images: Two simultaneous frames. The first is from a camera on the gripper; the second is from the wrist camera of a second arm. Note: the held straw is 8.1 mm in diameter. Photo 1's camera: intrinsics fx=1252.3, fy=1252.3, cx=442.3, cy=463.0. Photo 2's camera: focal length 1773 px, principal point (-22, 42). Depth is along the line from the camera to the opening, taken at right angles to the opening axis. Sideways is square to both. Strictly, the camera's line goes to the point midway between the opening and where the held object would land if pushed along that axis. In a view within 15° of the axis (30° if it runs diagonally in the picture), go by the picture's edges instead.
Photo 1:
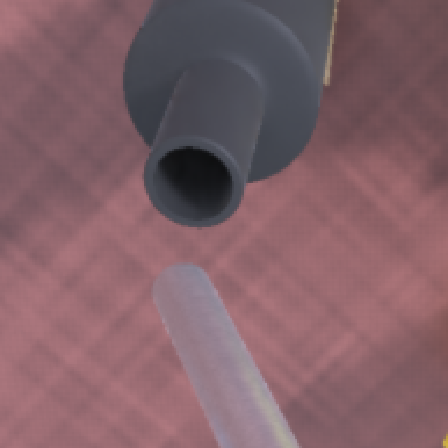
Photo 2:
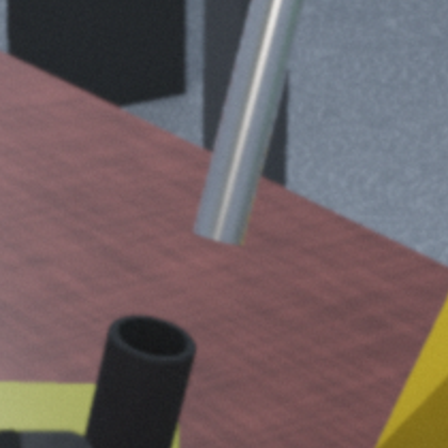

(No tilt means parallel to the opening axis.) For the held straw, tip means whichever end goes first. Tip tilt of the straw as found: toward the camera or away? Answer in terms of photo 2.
As found, the tip is tilted 21° toward the camera.
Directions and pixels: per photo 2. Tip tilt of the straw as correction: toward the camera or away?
As correction, the tip should be tilted 21° away from the camera.
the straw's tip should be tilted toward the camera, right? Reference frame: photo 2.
no
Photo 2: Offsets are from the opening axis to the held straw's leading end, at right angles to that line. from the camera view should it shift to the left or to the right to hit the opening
to the left
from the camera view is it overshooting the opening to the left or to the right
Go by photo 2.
to the right
